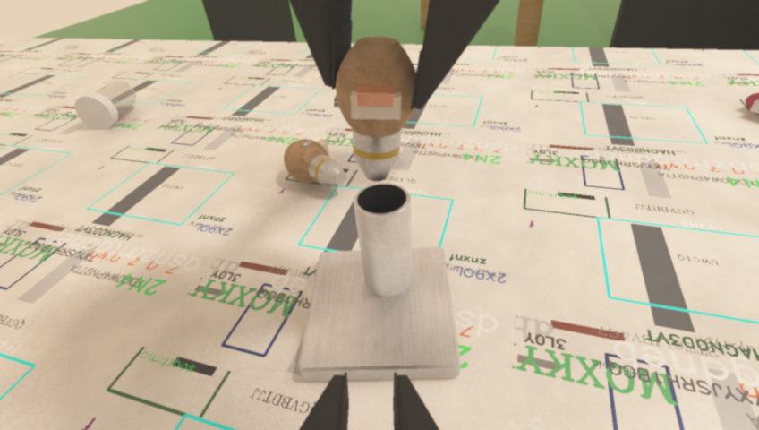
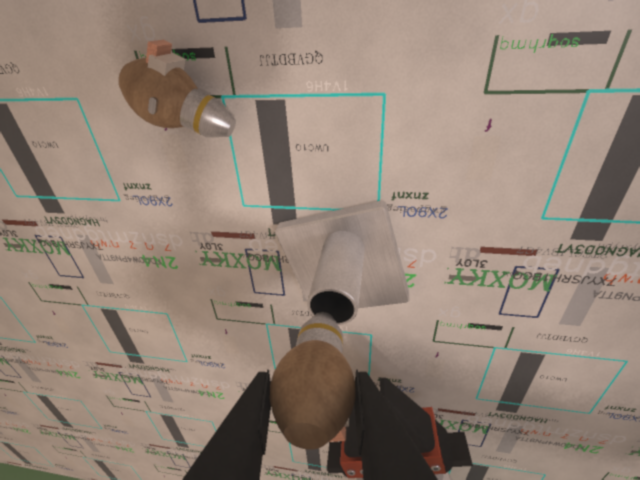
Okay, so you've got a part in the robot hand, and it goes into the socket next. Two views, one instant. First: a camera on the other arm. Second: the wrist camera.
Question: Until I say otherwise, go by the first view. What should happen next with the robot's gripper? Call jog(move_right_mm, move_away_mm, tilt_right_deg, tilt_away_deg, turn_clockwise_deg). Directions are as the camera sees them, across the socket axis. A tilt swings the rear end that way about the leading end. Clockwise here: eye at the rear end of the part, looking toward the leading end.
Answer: jog(1.4, -2.4, -5, -4, 0)
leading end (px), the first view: [376, 175]
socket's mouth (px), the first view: [381, 198]
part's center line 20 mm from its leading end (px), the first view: [376, 126]
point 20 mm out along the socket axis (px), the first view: [378, 153]
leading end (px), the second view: [323, 320]
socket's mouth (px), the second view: [331, 307]
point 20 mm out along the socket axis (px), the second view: [324, 344]
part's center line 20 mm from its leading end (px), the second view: [317, 358]
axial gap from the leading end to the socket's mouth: 9.0 mm
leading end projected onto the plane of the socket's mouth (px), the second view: [326, 304]
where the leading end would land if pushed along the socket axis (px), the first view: [378, 195]
